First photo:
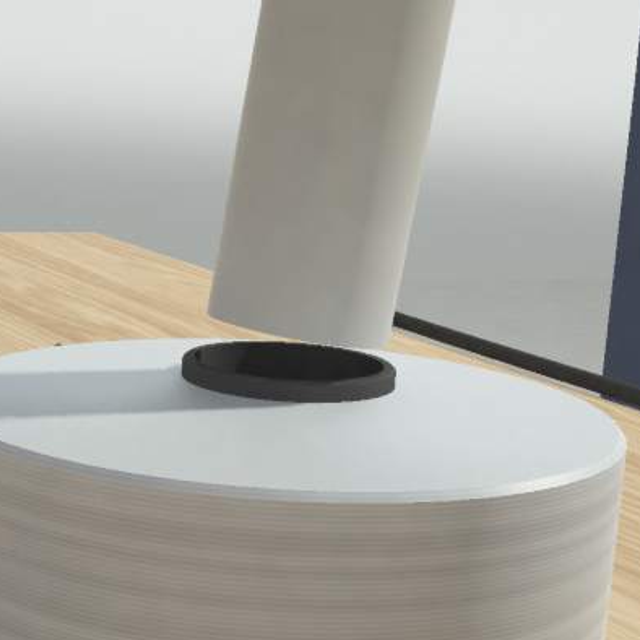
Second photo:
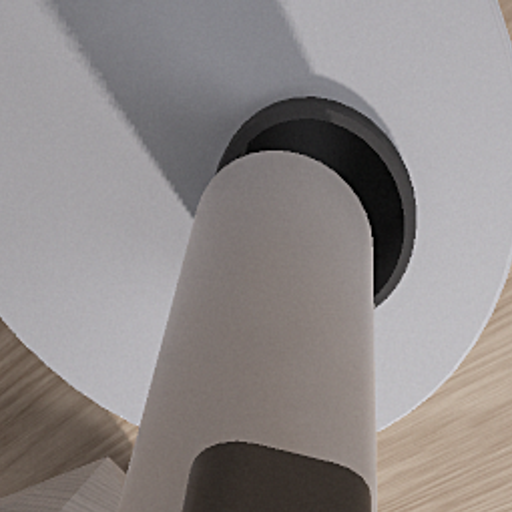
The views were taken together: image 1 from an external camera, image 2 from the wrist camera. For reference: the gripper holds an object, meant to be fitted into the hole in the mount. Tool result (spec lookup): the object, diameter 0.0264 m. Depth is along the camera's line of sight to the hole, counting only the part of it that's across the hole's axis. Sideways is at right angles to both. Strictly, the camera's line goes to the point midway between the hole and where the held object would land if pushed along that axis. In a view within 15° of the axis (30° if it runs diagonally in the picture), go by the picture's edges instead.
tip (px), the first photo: [297, 329]
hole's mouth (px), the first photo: [289, 360]
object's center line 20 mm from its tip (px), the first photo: [323, 190]
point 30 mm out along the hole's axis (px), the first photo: [302, 153]
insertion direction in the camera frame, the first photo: [-0.06, 0.97, 0.23]
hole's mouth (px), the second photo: [313, 228]
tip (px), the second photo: [284, 249]
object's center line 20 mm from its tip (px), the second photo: [274, 332]
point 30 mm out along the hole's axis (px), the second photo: [286, 327]
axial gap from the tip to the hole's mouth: 5.3 mm
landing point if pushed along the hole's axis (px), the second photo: [289, 235]
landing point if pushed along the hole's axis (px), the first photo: [294, 365]
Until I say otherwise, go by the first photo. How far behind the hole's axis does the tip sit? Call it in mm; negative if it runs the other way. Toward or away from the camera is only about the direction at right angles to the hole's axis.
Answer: -3.9
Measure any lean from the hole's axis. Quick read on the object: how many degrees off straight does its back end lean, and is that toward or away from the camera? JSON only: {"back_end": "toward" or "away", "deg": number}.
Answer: {"back_end": "away", "deg": 3}
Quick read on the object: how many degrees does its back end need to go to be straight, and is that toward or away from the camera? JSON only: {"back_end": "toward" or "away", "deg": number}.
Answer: {"back_end": "toward", "deg": 3}
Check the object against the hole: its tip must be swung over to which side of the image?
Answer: Right
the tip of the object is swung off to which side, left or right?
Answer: left
